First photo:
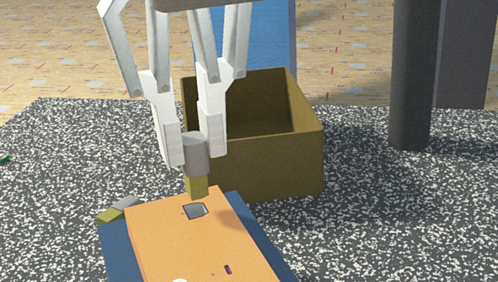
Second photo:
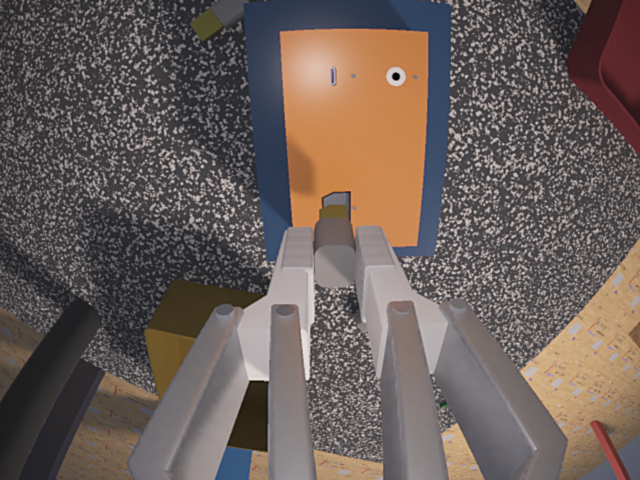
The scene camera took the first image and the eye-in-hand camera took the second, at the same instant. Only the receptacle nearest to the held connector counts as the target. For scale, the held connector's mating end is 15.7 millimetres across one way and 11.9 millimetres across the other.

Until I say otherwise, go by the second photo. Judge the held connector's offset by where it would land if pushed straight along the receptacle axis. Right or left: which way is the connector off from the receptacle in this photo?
It's off to the left.
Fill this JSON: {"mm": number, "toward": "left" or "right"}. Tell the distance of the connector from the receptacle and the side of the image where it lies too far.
{"mm": 2.5, "toward": "left"}
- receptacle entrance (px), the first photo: (195, 210)
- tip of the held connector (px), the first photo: (197, 193)
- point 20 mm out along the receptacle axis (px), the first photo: (192, 183)
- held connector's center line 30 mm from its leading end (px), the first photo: (193, 150)
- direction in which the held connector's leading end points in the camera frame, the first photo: [0.05, 0.89, 0.45]
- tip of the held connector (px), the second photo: (332, 220)
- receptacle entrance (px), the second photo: (336, 208)
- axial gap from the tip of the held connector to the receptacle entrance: 12.0 mm
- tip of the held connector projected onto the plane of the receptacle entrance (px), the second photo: (331, 209)
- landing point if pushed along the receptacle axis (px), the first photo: (199, 208)
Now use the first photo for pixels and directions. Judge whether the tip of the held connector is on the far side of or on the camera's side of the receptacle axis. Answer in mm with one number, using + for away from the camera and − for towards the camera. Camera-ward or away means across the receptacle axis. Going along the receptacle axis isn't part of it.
0.9
